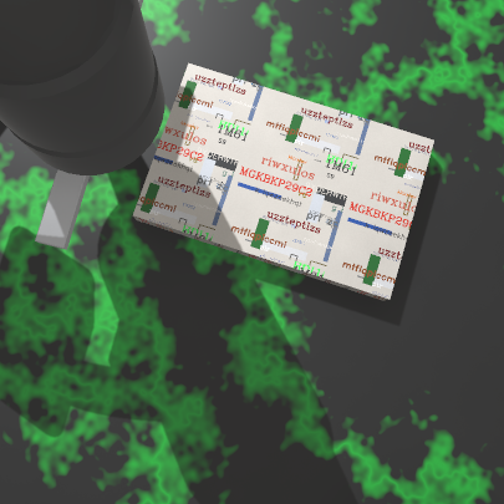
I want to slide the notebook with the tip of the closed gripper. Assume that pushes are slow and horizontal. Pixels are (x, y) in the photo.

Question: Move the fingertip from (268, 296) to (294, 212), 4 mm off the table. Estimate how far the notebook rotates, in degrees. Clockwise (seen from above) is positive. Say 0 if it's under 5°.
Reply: -7
